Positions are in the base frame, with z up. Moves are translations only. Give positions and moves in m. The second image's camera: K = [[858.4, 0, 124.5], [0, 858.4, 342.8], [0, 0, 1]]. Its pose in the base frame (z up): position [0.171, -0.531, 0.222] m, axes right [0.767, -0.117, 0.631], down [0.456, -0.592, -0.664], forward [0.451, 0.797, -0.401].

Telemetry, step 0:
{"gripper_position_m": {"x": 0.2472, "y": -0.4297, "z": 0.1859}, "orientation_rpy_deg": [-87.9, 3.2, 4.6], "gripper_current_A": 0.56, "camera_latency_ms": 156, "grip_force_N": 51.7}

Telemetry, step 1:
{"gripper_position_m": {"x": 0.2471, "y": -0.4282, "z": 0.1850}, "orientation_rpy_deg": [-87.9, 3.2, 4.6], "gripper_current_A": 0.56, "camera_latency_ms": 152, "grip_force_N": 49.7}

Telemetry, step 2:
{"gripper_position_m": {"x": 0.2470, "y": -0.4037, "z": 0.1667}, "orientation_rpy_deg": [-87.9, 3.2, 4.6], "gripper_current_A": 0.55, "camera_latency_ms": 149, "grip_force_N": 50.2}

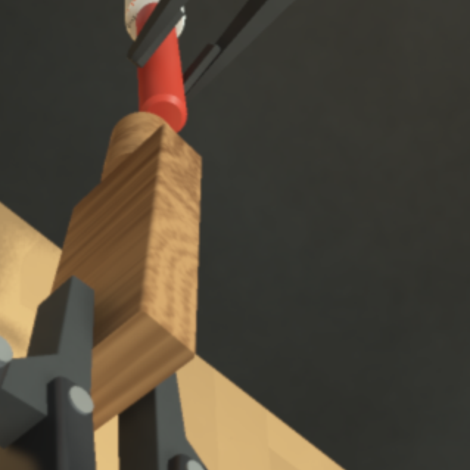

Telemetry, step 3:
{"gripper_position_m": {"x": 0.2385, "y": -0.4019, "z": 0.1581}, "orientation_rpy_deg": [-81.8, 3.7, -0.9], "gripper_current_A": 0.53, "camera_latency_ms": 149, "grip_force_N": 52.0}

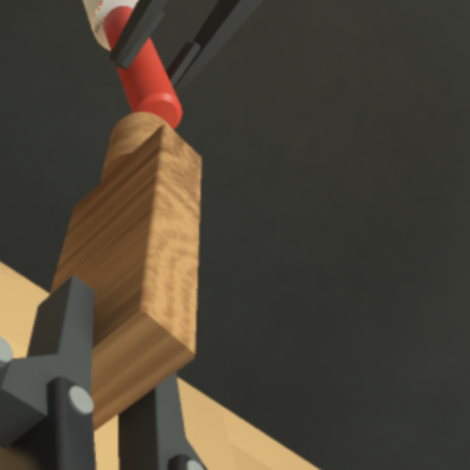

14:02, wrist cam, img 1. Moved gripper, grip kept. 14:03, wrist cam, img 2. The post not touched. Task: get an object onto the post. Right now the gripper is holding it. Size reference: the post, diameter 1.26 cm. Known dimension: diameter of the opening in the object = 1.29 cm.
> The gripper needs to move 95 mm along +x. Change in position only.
{"x": 0.0950, "y": 0.0000, "z": 0.0000}
